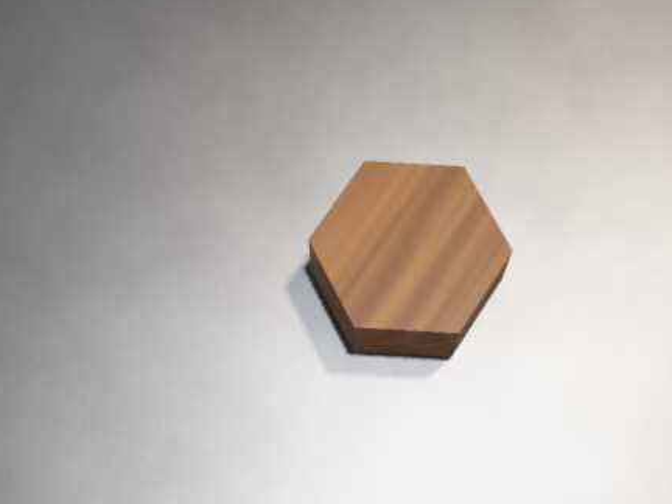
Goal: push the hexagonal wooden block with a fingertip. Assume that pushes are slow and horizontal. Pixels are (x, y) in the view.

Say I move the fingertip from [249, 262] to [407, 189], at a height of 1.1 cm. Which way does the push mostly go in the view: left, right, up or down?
right

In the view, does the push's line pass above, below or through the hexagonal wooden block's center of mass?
Above it

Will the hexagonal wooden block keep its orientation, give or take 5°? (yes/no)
no
